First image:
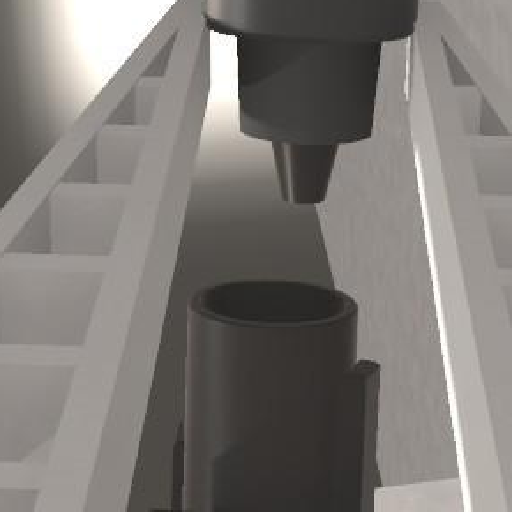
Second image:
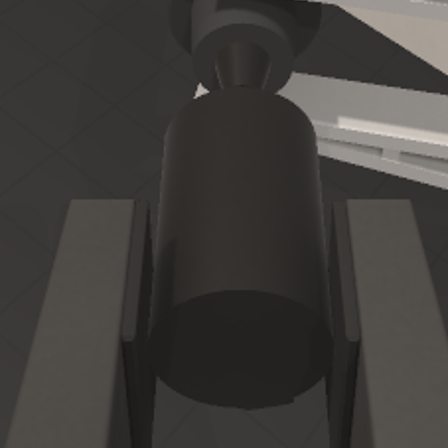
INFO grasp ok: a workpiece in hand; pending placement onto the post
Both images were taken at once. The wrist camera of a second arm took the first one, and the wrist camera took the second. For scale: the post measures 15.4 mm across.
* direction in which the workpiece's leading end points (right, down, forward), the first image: [0.03, -0.99, -0.13]
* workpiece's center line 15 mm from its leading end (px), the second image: [240, 239]
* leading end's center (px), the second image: [240, 143]
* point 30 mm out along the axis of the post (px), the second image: [238, 282]
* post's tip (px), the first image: [303, 198]
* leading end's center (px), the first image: [273, 301]
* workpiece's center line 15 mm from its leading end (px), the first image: [268, 434]
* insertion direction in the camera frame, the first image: [0.03, -0.99, -0.15]
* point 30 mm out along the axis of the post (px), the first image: [293, 466]
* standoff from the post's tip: 11.4 mm
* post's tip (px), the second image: [242, 98]
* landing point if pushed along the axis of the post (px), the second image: [242, 82]
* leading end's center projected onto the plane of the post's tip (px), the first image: [276, 197]

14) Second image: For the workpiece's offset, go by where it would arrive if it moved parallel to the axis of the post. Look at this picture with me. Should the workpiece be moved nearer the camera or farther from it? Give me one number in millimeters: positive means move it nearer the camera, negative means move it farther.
-2.8 mm

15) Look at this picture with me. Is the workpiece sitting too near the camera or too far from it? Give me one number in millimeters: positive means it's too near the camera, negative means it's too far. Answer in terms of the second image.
+2.8 mm
